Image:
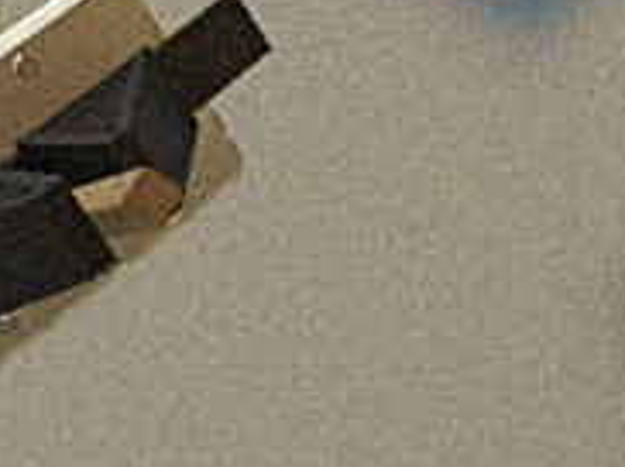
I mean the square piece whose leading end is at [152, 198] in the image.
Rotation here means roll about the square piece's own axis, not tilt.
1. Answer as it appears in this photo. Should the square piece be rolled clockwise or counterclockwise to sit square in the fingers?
clockwise
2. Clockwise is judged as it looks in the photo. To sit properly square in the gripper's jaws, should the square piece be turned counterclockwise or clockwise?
clockwise
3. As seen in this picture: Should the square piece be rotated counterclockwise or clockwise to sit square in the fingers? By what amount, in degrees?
clockwise, 19°
